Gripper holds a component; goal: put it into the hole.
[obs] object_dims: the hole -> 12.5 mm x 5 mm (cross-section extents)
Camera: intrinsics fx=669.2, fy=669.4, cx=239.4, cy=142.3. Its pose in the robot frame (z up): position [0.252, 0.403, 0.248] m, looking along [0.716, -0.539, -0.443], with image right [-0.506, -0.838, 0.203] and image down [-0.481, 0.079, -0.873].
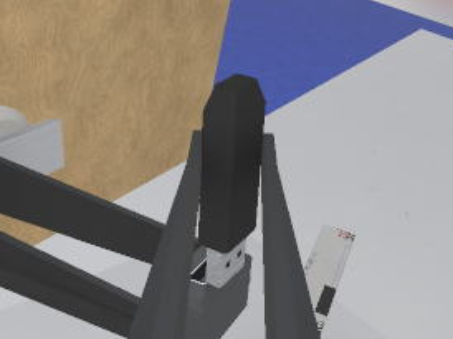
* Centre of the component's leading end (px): [225, 274]
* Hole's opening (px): [208, 269]
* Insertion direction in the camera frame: [-0.08, 0.91, 0.41]
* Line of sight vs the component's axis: 52.5 deg
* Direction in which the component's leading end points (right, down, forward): [-0.06, 0.89, 0.44]
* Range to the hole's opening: 18.0 cm
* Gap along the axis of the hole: 0.4 mm
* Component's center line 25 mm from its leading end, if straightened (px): [232, 190]
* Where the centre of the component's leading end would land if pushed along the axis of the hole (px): [225, 275]
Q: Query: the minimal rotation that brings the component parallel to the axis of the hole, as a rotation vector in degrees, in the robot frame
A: [2, 1, 0]
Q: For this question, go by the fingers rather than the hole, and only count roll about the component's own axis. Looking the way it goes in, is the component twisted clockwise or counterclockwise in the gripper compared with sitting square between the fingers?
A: It's twisted clockwise in the gripper.
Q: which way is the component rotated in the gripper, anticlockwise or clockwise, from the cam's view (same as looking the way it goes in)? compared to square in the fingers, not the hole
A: clockwise
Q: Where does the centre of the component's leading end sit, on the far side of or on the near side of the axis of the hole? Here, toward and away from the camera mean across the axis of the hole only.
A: Near side
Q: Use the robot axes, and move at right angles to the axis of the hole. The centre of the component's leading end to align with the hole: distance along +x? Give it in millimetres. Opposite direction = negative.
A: 4.2
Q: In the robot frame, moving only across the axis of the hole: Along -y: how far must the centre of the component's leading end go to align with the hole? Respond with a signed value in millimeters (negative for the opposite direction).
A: -2.7
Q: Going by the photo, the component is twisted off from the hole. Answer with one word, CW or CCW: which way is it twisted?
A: CW
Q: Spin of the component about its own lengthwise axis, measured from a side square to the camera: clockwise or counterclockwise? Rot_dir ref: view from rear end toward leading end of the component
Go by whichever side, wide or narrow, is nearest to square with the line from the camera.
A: Clockwise
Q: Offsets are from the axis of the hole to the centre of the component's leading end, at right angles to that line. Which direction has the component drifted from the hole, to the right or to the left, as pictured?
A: It has drifted to the right.
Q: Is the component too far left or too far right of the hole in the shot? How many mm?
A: Right, 4.6 mm
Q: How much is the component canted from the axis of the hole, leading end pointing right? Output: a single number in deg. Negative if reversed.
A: 1.4
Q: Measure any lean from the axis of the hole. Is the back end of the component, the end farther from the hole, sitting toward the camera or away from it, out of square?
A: Toward the camera
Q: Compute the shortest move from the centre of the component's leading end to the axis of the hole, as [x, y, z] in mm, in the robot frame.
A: [4.2, 2.7, -0.7]
